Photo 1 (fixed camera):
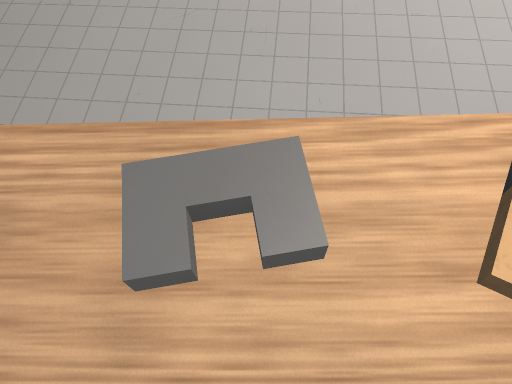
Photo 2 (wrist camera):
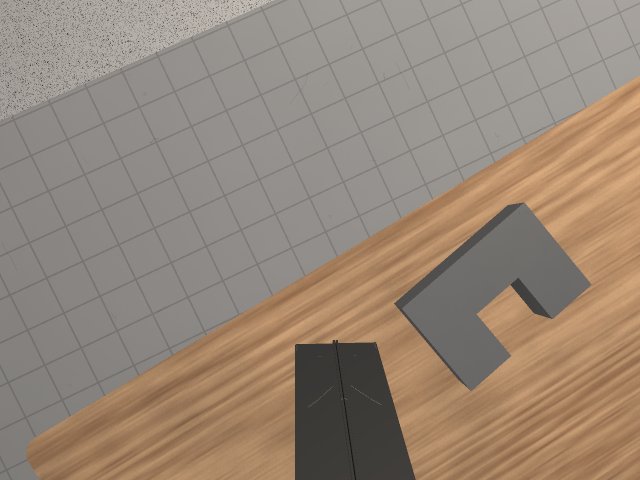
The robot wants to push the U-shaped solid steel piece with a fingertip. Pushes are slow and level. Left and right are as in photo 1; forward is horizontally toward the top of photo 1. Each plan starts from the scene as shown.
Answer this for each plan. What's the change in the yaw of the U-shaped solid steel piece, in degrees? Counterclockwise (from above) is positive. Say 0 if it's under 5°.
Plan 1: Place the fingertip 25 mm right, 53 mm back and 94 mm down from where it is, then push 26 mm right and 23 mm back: 23
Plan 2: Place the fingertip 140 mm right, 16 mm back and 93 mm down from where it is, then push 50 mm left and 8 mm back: 11
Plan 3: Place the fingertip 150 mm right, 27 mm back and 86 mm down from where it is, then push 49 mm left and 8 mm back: 0
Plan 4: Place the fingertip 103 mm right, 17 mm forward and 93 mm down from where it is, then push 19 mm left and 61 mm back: -43
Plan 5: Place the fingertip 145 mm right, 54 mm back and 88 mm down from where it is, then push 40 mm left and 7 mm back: -22
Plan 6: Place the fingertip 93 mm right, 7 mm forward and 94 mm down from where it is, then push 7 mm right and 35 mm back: -34
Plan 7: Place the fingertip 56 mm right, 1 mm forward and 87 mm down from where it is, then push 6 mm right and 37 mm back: 32
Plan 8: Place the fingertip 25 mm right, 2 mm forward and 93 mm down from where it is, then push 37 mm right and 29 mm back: 27
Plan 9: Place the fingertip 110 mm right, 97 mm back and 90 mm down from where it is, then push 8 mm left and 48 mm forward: 20
